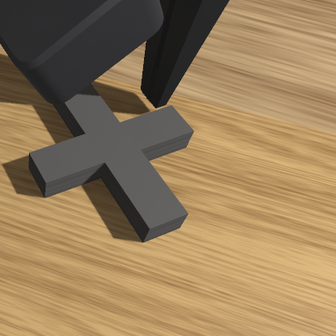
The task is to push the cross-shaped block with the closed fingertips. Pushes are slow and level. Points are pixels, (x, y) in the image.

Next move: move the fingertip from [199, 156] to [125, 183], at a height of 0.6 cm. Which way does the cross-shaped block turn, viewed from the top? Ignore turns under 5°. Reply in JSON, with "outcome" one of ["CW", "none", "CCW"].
{"outcome": "CW"}
